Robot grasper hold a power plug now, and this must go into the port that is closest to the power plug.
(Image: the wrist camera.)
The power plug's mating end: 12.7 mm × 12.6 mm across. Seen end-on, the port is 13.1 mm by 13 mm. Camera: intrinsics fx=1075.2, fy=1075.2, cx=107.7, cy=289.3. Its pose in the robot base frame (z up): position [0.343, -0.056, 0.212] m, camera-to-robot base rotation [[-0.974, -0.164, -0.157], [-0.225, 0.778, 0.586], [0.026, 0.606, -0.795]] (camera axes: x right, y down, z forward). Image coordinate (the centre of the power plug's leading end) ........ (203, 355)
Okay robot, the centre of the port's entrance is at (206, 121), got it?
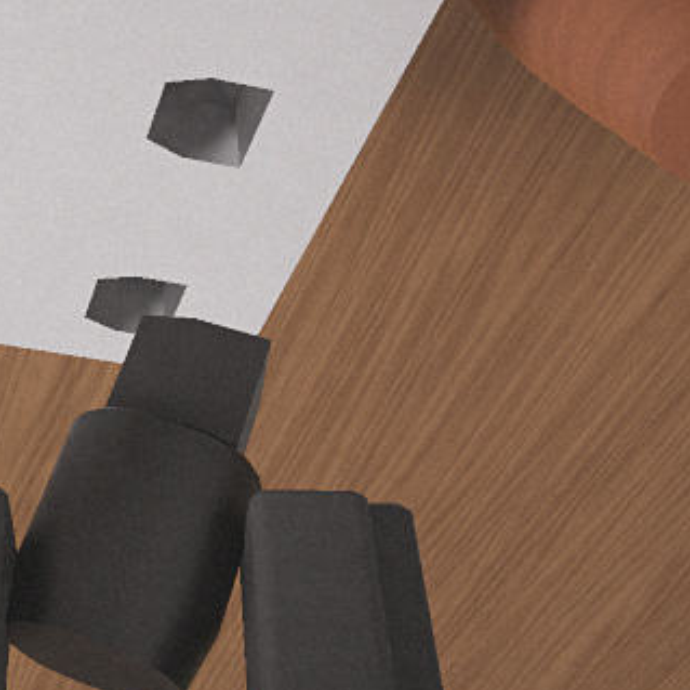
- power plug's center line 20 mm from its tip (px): (137, 536)
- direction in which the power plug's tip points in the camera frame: [0.34, -0.78, 0.53]
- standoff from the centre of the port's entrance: 37.7 mm
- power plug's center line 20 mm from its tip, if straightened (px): (211, 540)
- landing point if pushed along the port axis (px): (193, 106)
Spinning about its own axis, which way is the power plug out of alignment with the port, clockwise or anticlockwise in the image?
It's out anticlockwise.
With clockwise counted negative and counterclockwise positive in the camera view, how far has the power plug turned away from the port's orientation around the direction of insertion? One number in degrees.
+13°
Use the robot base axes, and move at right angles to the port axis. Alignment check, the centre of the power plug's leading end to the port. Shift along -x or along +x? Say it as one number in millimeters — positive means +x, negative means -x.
-2.2
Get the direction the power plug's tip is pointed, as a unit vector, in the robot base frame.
[-0.29, -0.37, -0.88]
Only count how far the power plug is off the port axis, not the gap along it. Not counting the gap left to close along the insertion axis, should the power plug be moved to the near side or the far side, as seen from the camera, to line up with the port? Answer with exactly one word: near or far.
far
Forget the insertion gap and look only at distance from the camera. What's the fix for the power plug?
Move it away from the camera.
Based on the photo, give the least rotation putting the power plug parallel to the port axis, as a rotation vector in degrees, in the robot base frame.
[10, -16, 4]
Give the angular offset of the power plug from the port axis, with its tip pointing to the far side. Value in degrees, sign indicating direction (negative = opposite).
-4
